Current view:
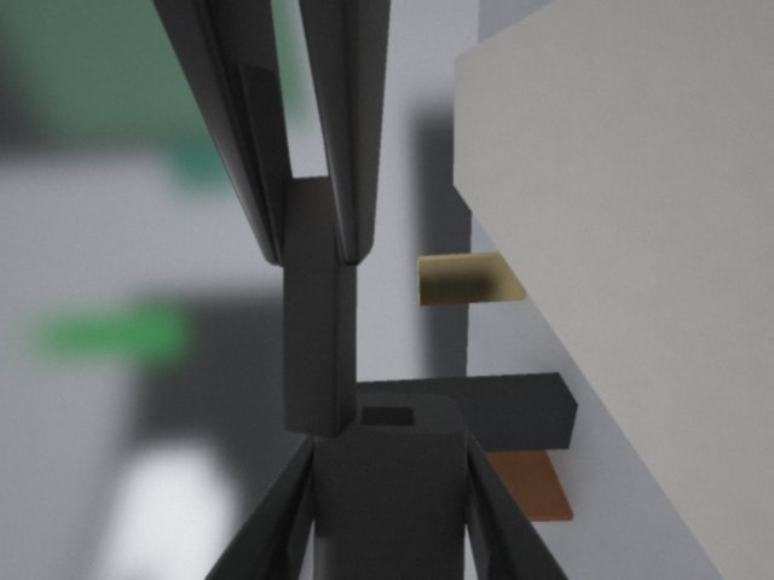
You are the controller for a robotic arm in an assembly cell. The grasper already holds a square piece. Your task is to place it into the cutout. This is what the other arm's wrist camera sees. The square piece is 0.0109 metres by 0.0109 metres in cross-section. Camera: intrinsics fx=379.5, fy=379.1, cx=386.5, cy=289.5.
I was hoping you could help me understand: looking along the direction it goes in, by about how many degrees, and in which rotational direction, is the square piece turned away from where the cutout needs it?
13° clockwise

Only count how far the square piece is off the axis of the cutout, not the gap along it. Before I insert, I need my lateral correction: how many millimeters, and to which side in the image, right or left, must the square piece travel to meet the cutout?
12.9 mm, right

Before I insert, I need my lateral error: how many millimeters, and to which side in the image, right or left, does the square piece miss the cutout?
12.9 mm, left

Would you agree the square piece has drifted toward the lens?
Yes
